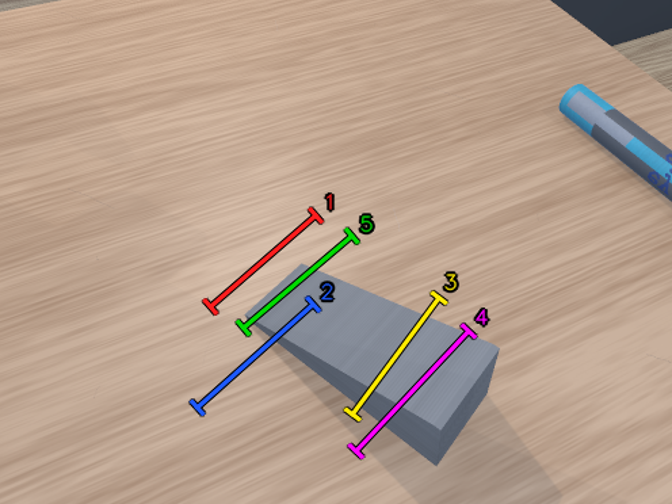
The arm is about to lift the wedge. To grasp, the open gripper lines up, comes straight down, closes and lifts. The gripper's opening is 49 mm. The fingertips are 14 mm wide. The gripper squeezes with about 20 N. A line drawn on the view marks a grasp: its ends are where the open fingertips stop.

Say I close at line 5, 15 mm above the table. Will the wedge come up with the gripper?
No.
